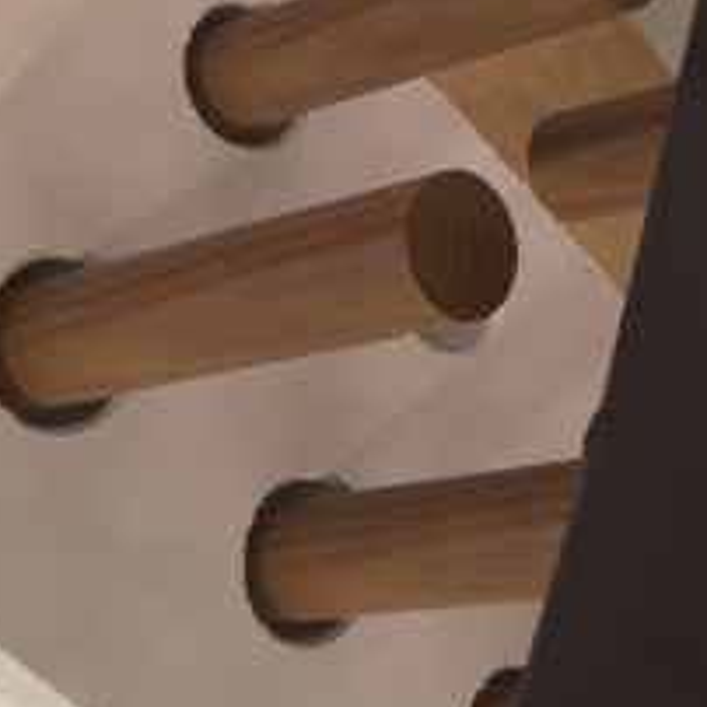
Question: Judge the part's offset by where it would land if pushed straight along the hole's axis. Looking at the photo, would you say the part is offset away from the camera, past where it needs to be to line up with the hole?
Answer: No
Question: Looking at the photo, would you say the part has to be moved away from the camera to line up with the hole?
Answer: Yes
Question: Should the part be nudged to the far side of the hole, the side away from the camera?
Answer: Yes
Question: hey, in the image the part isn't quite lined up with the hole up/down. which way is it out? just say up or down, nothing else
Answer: up
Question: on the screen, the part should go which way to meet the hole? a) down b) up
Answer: a
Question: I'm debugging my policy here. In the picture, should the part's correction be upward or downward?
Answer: Downward
